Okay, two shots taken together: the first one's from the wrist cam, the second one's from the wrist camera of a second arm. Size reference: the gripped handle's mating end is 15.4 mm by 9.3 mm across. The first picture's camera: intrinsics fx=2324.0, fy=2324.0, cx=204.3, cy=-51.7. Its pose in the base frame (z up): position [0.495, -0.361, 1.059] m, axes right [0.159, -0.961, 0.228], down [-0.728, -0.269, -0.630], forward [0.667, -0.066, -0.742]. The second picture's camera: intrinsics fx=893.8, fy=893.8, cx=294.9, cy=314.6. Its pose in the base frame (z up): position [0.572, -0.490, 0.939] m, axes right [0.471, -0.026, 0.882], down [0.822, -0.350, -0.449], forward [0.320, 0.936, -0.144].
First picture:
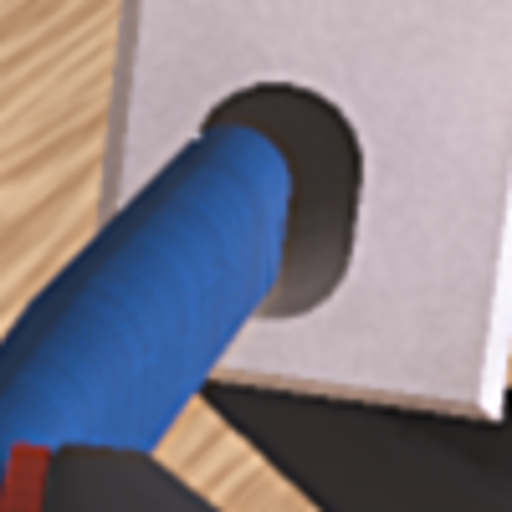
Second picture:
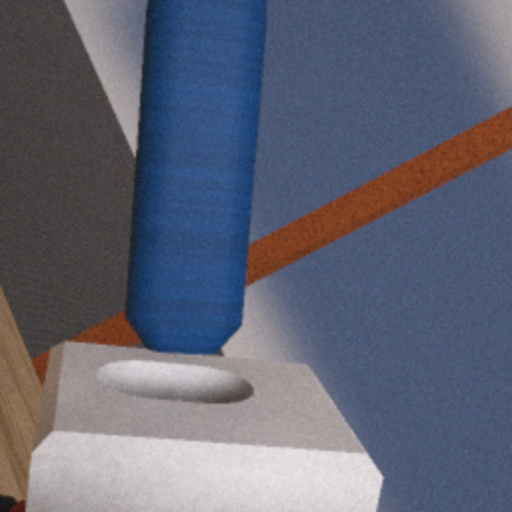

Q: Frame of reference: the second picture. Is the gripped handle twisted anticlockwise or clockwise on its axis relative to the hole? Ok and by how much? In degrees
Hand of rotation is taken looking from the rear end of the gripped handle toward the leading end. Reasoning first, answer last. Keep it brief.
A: Across its leading end, its midline runs from [146, 348] to [216, 352]
Matched to the hole, that would run from [146, 348] to [216, 352]
So it's rolled about 0°
=> 0 deg
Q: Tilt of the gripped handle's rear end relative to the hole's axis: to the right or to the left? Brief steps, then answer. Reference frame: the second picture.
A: Leading end at [181, 350]
30 mm back along its center line: [199, 120]
If it were straight, that would be at [214, 120]
The difference has a component of 15.4 px to the left
At about 8.0 px/mm, that's 15.4 / 8.0 = 1.9 mm
Its rear end leans asin(1.9 / 30) = 4° that way, so its leading end points to the right
=> left
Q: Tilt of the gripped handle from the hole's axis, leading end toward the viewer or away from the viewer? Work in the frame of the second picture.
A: toward
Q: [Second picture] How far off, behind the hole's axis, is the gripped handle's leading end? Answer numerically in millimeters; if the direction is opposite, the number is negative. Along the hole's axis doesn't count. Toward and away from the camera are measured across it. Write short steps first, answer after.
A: The second picture: leading end at [181, 350], hole at [176, 381]
The first picture: leading end at [239, 204], hole at [271, 202]
Let g be the gap along the axis, d the offset away from the second picture's camera, and s the offset to the right in the second picture
s ≈ 0.1 mm
In the second picture it looks 4.1 mm out along the axis: 0.94 g + 0.33 d = 4.1
In the first picture it looks -2.5 mm across the axis (right is positive): -1.0 d + 0.04 s = -2.5
Solving: g = 3.5 mm, d = 2.5 mm
=> 2.5
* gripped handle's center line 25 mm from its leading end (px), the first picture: [154, 304]
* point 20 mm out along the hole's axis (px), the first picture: [256, 274]
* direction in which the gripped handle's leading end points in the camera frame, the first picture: [0.25, -0.18, 0.95]
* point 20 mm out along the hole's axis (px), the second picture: [198, 230]
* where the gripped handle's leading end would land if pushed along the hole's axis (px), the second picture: [178, 375]
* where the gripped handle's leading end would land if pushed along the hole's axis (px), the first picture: [242, 193]
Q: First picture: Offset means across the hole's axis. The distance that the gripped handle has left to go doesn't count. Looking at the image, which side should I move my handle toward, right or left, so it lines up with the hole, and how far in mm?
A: Right, 2.5 mm
